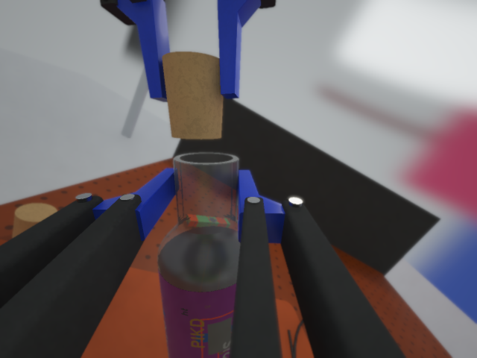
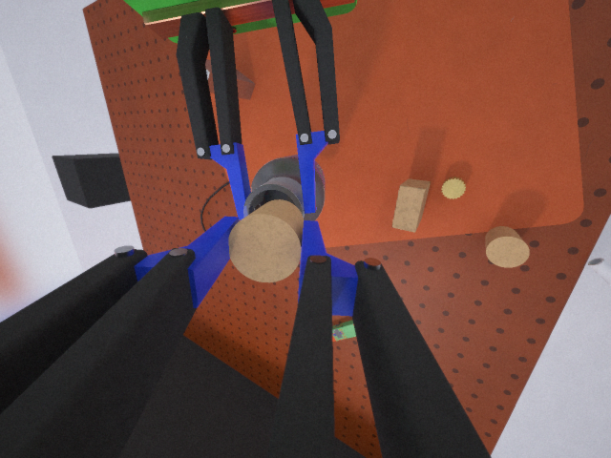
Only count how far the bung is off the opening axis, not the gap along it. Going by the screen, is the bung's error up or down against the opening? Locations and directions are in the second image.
The error is down on the screen.
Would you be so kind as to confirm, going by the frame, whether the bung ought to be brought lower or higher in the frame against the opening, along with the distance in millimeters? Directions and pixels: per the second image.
Higher, 2.1 mm
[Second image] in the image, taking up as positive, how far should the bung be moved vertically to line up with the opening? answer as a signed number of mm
+2.1 mm
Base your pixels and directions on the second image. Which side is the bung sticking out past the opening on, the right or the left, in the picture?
right
